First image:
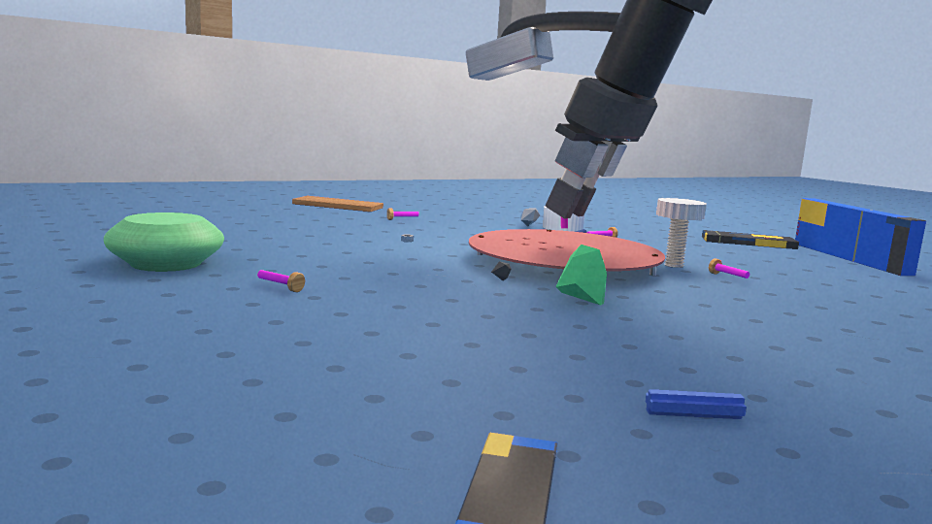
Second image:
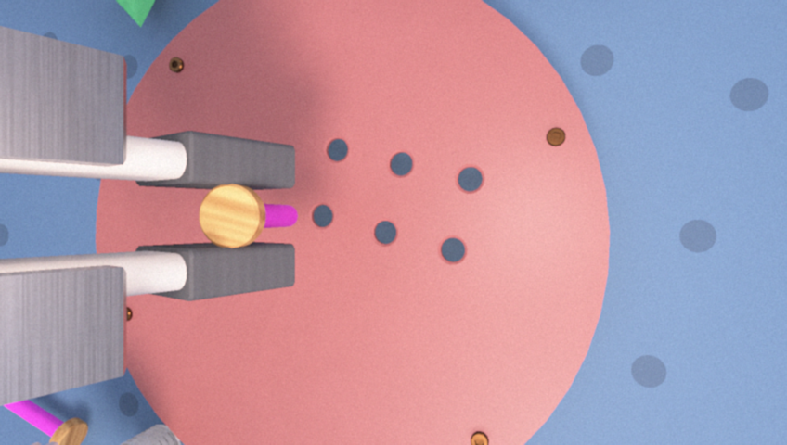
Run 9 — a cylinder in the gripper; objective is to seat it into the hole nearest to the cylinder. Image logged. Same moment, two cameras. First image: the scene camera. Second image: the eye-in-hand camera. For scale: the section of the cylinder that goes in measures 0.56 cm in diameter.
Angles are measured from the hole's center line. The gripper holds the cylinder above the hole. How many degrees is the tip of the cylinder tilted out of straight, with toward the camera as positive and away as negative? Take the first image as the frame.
+4°
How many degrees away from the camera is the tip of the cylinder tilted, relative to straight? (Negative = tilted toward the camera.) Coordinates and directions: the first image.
-4°
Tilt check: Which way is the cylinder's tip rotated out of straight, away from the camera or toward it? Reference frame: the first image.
The tip is rotated 4° toward the camera.
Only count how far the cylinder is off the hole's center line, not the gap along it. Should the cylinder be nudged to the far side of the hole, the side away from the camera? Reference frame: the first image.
Yes
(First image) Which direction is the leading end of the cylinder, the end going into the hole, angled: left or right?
right
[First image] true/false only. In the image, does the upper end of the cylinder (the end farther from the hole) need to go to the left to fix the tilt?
false
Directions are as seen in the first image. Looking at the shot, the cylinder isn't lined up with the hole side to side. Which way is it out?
Right
